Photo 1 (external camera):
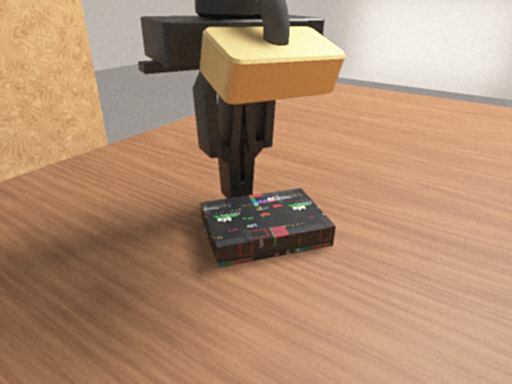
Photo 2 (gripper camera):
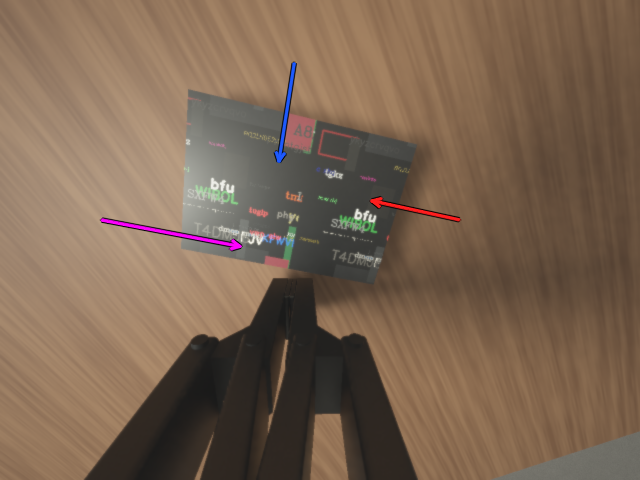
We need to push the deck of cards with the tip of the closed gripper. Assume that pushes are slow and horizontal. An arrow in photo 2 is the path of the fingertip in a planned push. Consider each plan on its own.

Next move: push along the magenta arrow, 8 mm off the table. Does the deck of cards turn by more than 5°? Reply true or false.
true

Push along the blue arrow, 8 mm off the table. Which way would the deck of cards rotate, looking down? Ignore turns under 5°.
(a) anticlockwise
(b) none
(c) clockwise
a

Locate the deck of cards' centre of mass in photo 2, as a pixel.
[294, 196]
